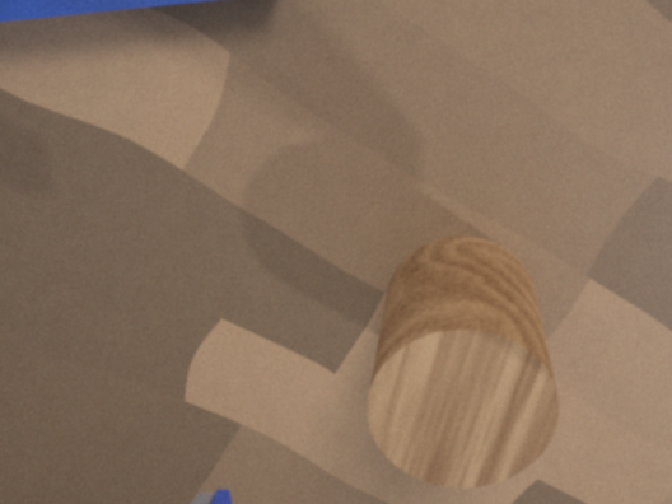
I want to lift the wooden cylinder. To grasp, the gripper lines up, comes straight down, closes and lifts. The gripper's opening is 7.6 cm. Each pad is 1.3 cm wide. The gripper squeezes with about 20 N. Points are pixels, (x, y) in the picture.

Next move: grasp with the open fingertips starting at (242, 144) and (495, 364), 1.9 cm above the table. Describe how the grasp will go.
A finger hits the wooden cylinder on the way in.
